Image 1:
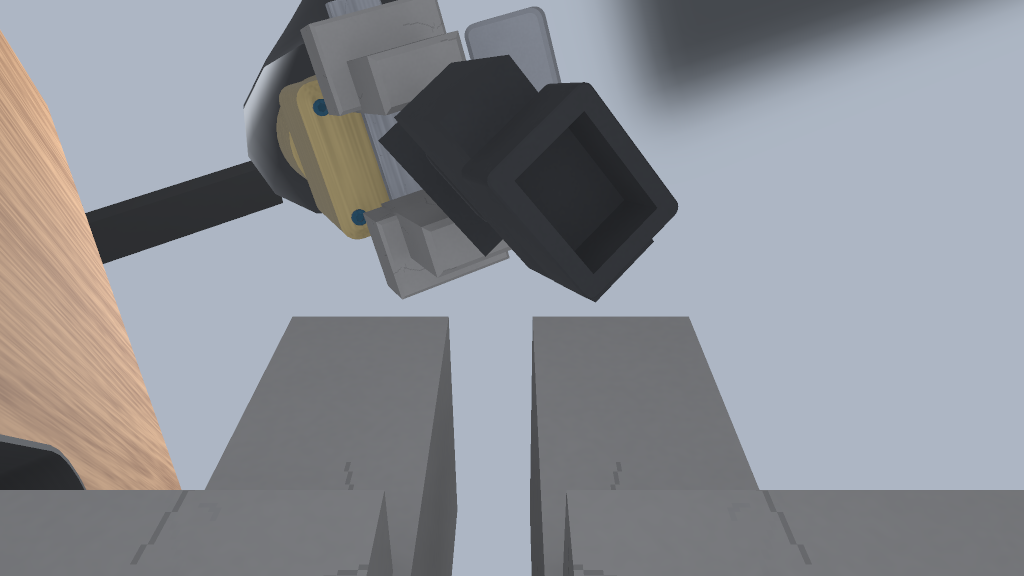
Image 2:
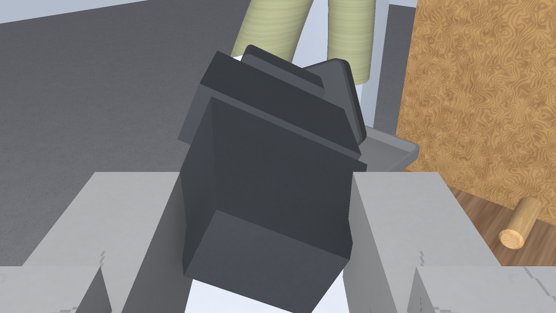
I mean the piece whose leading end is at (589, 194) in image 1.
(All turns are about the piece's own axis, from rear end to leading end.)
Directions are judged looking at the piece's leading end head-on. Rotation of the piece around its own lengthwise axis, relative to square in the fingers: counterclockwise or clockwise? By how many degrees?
counterclockwise, 25.4°
